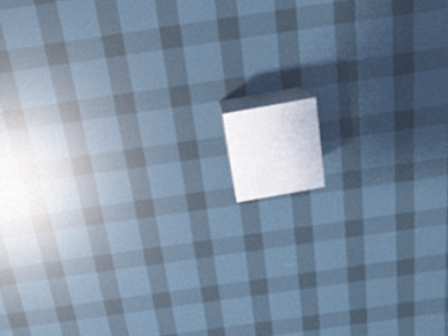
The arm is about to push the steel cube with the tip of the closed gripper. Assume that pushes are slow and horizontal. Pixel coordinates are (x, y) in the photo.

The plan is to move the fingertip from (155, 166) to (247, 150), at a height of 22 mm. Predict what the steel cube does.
It slides along with almost no turn.
